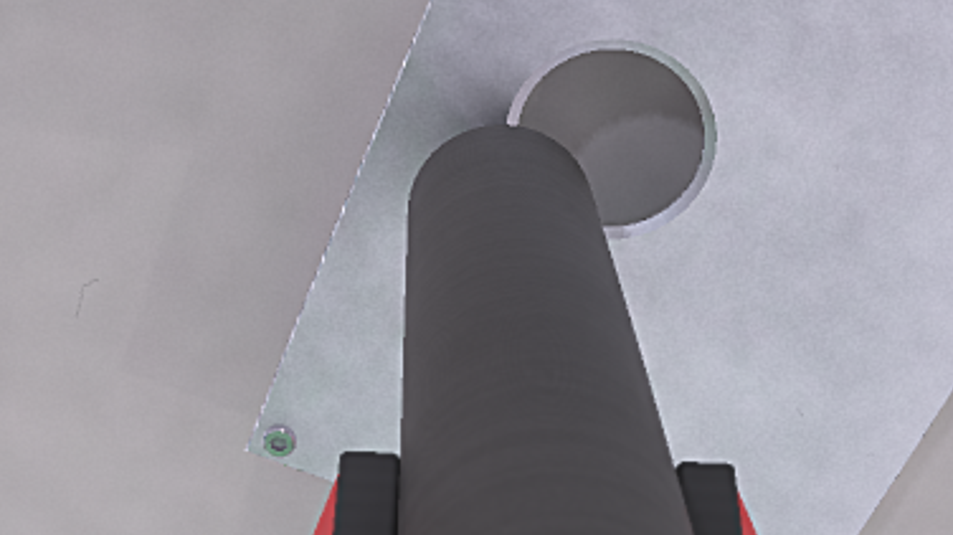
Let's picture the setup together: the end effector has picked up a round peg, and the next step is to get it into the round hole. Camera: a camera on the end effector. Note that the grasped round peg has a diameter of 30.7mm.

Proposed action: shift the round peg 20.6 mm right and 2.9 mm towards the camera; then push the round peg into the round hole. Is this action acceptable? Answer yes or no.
Yes. It's already straight, so go ahead.
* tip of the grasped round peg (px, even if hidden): [500, 208]
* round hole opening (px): [611, 141]
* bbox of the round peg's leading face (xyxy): [420, 132, 580, 282]
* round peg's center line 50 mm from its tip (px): [517, 337]
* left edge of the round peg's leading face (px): [421, 222]
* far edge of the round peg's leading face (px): [513, 280]
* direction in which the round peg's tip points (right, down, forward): [0.02, -0.56, 0.83]
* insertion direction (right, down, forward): [0.05, -0.57, 0.82]
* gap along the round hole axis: 17.6 mm
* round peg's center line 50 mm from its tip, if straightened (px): [506, 340]
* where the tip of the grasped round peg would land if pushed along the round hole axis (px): [498, 173]
